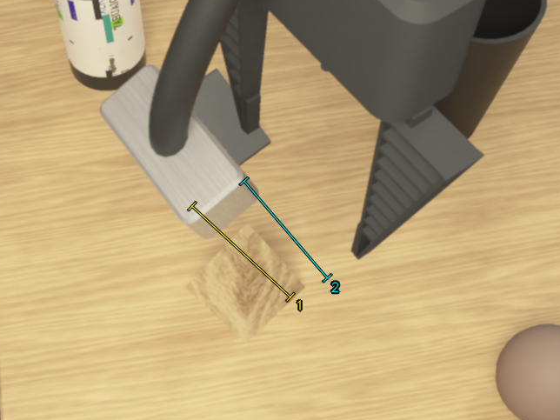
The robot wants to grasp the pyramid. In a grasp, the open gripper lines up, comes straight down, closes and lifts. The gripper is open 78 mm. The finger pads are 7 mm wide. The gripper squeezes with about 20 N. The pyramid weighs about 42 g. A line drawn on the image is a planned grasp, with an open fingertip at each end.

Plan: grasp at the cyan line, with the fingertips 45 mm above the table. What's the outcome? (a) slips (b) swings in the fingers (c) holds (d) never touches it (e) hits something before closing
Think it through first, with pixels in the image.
Open fingertips: [244, 181] and [327, 278]
Way in: clear.
Between the pads: nothing. They close 11 mm to the side of it.
Answer: d
